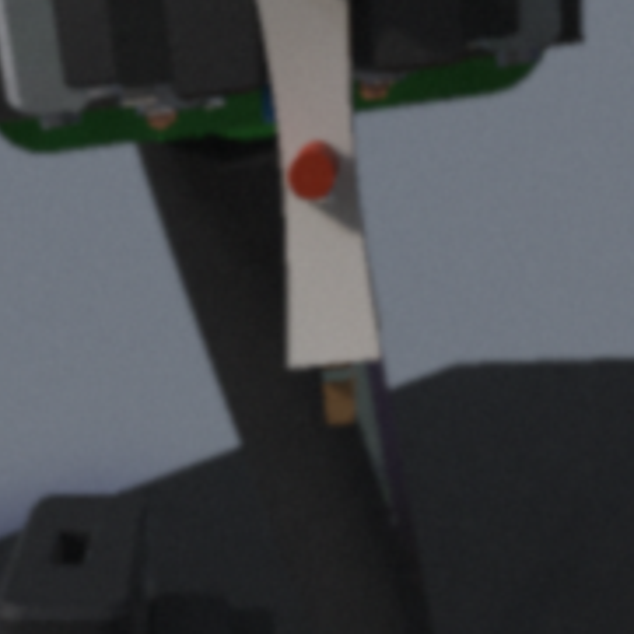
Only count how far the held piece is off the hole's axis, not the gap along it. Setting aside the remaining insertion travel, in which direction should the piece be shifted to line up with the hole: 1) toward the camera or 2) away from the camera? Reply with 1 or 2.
1

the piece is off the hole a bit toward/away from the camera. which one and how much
away, 12.2 mm

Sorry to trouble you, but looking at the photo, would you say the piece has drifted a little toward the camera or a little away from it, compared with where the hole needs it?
away

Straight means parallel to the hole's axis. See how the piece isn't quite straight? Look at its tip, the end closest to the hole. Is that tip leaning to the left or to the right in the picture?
Right

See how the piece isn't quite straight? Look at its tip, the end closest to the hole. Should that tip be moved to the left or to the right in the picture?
Left

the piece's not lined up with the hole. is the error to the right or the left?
to the right

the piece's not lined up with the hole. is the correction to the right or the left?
to the left
